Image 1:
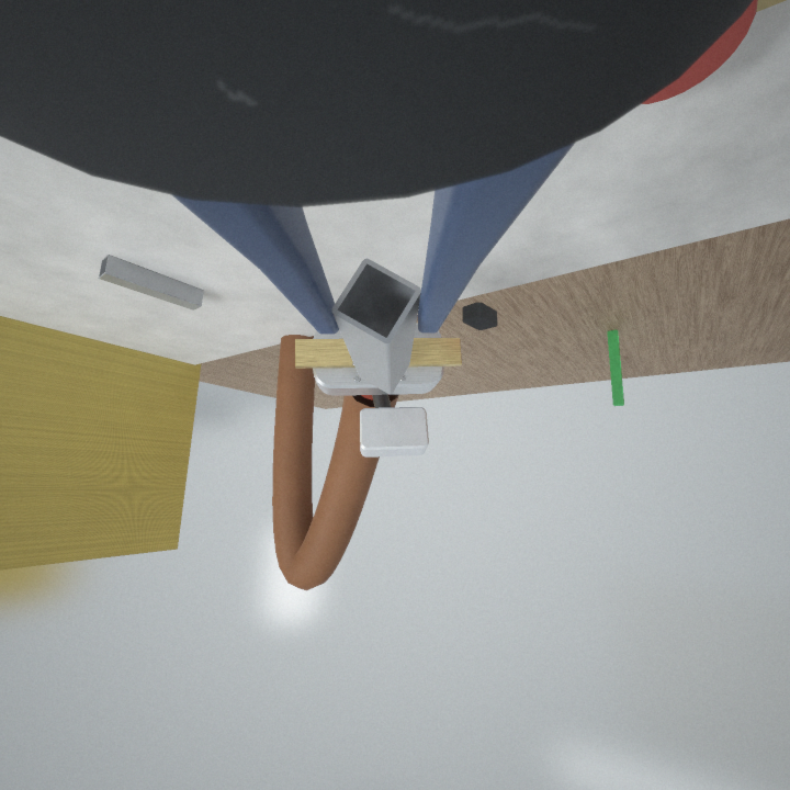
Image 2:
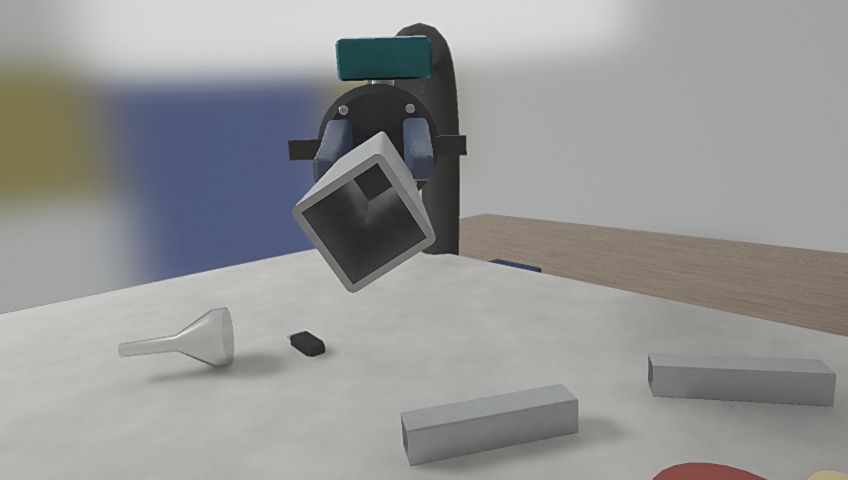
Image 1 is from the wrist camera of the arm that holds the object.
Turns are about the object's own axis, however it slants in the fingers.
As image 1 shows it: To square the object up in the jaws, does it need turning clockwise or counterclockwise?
counterclockwise
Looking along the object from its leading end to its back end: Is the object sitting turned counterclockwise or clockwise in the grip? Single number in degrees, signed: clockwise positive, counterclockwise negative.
-31
